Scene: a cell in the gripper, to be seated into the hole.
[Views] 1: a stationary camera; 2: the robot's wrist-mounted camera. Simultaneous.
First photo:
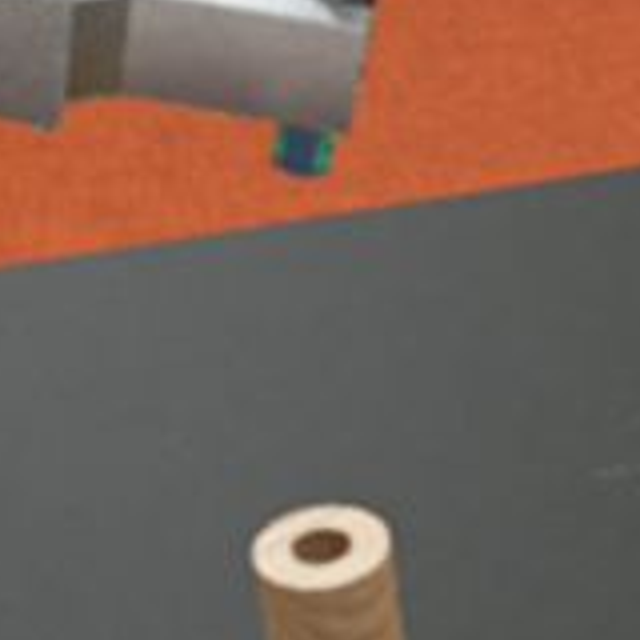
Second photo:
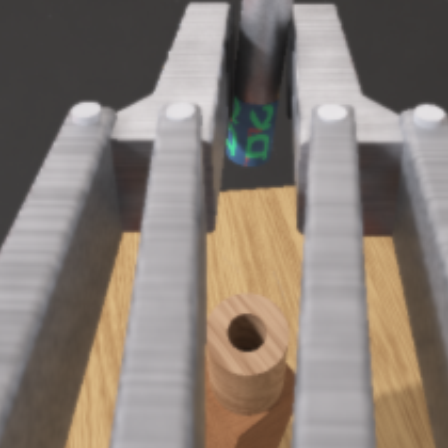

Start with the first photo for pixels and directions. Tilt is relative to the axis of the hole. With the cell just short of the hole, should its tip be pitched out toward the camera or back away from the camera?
Out toward the camera
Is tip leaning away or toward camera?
away
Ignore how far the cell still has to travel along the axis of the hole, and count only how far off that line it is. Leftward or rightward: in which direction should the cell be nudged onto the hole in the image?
Leftward
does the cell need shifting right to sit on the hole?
no
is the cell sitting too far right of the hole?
yes
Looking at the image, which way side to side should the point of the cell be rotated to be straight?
Right
